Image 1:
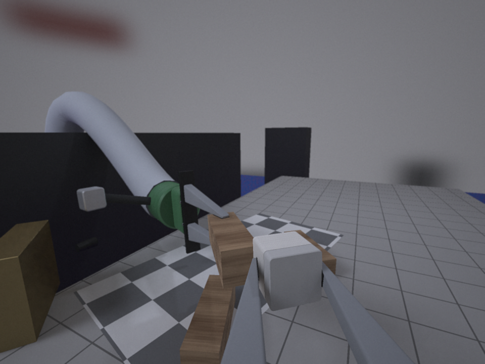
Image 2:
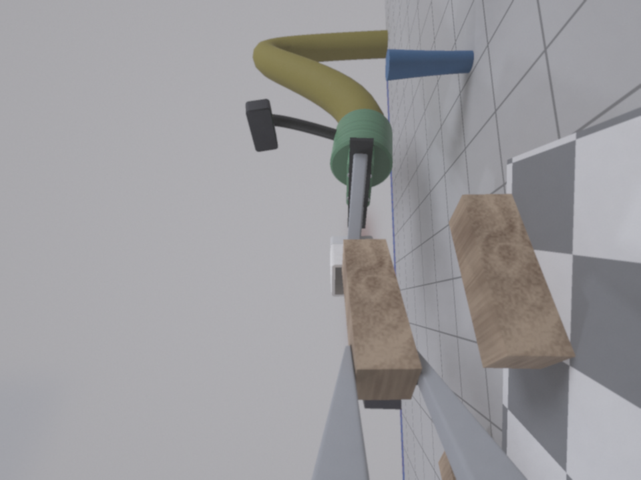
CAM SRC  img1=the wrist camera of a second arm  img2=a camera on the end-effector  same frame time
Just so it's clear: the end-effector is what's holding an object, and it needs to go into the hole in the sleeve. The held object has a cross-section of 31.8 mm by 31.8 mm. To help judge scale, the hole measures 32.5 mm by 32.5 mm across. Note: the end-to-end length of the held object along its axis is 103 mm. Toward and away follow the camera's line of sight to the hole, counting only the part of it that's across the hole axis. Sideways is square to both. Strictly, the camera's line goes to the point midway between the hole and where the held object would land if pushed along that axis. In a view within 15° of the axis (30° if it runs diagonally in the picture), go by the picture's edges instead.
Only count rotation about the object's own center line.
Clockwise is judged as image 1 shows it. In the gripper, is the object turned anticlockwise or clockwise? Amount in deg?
0°
